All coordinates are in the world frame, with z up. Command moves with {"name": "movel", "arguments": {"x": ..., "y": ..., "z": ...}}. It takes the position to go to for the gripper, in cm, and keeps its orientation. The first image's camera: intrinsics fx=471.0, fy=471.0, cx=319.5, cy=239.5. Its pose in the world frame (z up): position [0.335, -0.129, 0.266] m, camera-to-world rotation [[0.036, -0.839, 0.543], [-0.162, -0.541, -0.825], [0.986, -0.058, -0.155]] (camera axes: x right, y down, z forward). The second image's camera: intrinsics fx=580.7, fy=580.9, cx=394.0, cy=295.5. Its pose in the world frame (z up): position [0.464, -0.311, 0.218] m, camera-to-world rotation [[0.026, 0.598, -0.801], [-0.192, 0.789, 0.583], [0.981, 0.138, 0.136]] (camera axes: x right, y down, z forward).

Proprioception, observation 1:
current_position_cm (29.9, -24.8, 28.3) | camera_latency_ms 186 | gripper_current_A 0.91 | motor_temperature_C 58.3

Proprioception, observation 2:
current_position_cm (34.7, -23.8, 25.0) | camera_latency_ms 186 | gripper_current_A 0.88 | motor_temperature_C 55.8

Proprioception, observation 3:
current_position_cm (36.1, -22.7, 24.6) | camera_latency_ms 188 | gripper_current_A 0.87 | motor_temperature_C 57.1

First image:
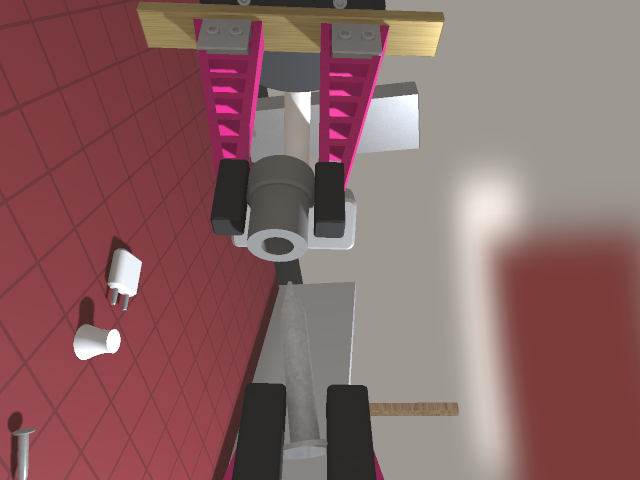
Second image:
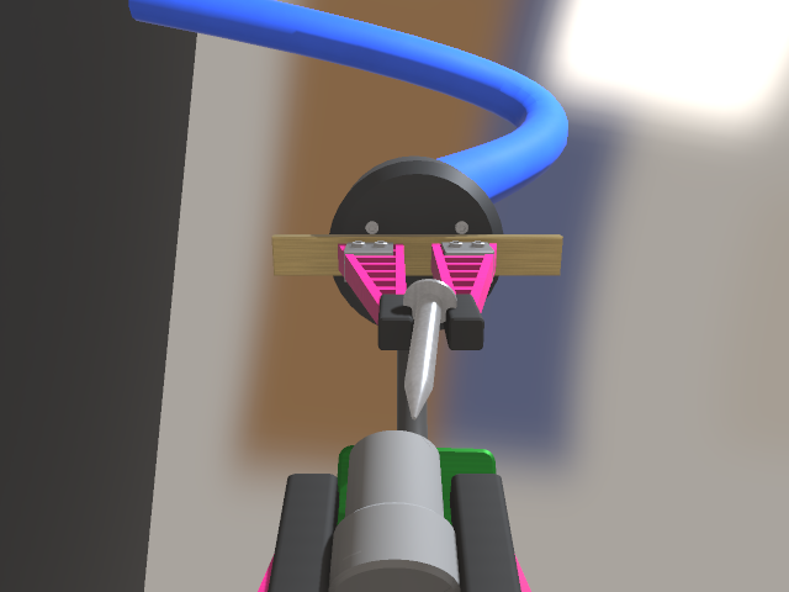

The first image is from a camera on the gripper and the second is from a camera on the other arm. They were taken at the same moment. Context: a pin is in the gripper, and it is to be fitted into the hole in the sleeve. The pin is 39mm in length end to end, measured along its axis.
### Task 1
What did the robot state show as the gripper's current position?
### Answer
(36.1, -22.7, 24.6)

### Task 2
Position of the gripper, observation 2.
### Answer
(34.7, -23.8, 25.0)

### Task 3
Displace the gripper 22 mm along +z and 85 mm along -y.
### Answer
{"name": "movel", "arguments": {"x": 36.1, "y": -31.2, "z": 26.8}}

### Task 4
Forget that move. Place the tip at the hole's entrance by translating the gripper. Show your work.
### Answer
Now at (36.1, -22.7, 24.6)
Move by (1.1, -0.1, -0.4)
x: 36.1 + 1.1 = 37.2
y: -22.7 - 0.1 = -22.8
z: 24.6 - 0.4 = 24.2
So: {"name": "movel", "arguments": {"x": 37.2, "y": -22.8, "z": 24.2}}
